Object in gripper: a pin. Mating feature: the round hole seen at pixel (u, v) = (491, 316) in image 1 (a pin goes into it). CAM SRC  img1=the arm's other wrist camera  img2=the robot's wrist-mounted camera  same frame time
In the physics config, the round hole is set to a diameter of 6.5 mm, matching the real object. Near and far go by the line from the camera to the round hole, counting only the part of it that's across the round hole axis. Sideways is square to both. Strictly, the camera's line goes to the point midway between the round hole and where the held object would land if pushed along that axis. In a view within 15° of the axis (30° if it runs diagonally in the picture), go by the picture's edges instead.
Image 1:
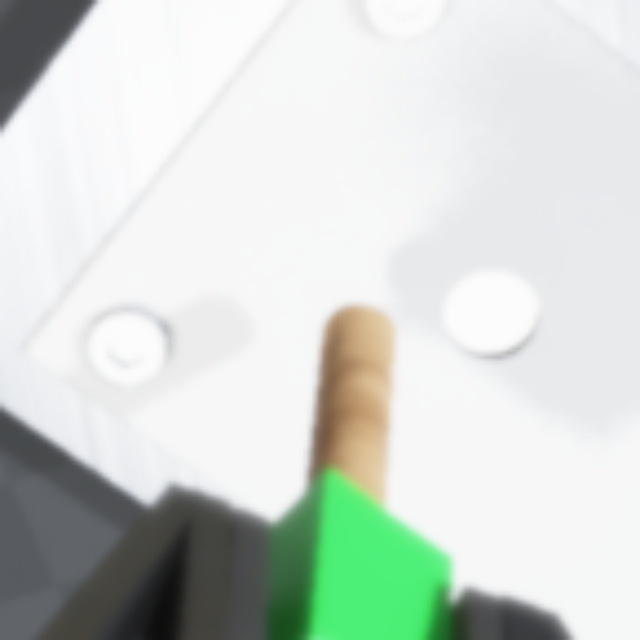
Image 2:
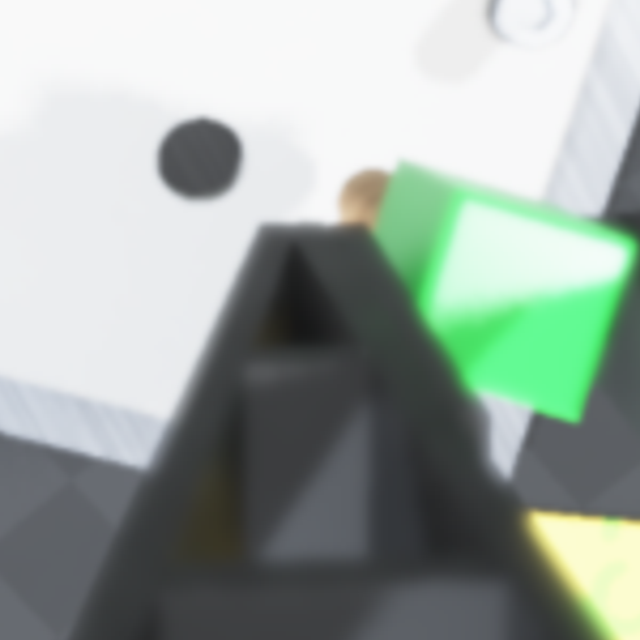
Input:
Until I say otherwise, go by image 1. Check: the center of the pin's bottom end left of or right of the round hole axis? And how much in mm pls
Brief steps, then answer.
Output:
Tip at (358, 335), round hole at (491, 316)
Gap along the axis ≈ 12.1 mm
Pushed straight in, it lands at (355, 273)
Its miss has a component of 129.8 px left
Scale that way ≈ 14.33 px/mm
Offset = 129.8 / 14.33 = 9.1 mm
=> Left, 9.1 mm

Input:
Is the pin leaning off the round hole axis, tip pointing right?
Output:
Yes

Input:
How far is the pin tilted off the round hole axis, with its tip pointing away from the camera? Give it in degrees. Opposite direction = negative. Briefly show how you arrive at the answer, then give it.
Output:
Tip at (358, 335)
30 mm back along its center line: (335, 612)
If it were straight, that would be at (369, 530)
The difference has a component of 82.4 px away from the camera
At about 16.05 px/mm, that's 82.4 / 16.05 = 5.1 mm
Its rear end leans asin(5.1 / 30) = 10° that way, so its tip points towards the camera
=> -10

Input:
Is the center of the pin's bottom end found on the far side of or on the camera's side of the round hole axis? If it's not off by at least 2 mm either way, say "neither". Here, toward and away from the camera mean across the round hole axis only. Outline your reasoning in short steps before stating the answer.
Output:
Image 1: tip at (358, 335), round hole at (491, 316)
Image 2: tip at (373, 204), round hole at (200, 159)
Let g be the gap along the axis, d the offset away from image 1's camera, and s the offset to the right in image 1
s ≈ -9.1 mm
In image 1 it looks -0.4 mm out along the axis: 0.36 g + 0.93 d + 0.06 s = -0.4
In image 2 it looks 6.9 mm out along the axis: 0.31 g - 0.94 d + 0.12 s = 6.9
Solving: g = 12.1 mm, d = -4.5 mm
=> Camera's side
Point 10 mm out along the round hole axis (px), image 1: (501, 369)
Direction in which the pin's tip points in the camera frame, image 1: [0.05, -0.61, 0.79]
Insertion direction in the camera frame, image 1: [-0.01, -0.46, 0.89]
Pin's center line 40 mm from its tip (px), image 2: (513, 301)
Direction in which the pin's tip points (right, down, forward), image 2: [-0.01, -0.03, 1.00]
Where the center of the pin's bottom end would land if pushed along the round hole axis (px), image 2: (342, 151)
